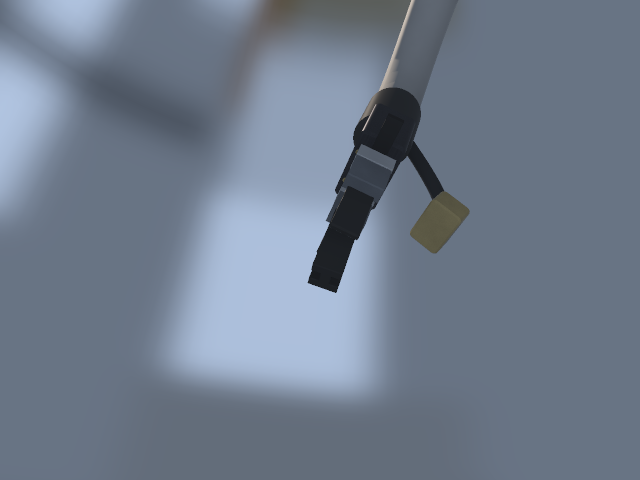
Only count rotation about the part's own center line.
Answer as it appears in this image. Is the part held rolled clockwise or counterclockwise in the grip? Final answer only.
Counterclockwise

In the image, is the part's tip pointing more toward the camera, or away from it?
Toward
